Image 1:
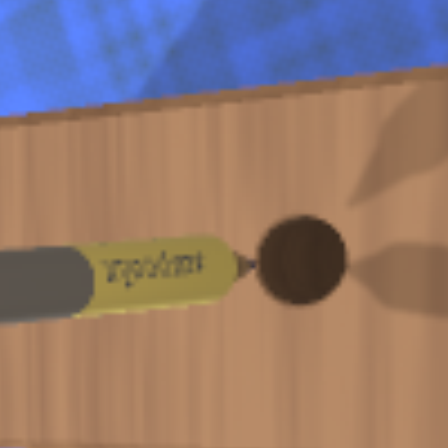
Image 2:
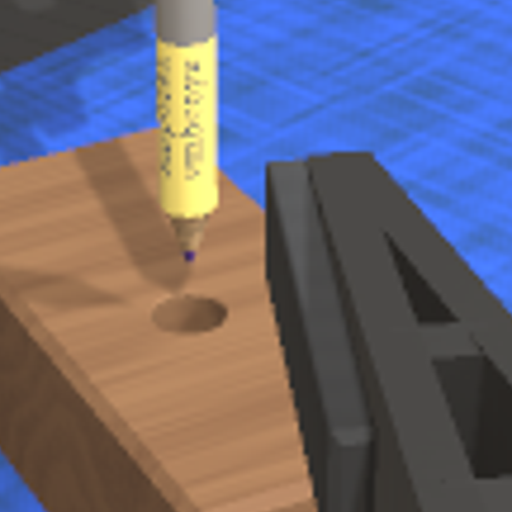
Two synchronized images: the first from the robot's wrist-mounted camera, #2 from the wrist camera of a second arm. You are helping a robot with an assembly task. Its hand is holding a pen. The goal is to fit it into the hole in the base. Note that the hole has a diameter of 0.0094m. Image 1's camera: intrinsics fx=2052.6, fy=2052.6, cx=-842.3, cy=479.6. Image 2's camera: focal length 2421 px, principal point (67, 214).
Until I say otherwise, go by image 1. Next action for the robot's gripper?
It's lined up and straight, so guide it straight in.
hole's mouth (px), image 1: (300, 260)
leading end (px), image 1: (252, 265)
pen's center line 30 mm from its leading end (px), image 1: (72, 281)
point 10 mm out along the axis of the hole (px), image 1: (245, 265)
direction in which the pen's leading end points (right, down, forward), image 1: [0.85, -0.11, 0.51]
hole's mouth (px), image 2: (188, 312)
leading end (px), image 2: (189, 262)
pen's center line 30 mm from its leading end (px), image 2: (185, 46)
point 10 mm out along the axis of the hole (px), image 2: (186, 245)
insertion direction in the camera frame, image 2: [0.04, 0.86, 0.51]
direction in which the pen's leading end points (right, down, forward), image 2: [0.04, 0.86, 0.51]
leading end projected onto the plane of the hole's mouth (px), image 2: (190, 314)
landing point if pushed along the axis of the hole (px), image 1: (294, 261)
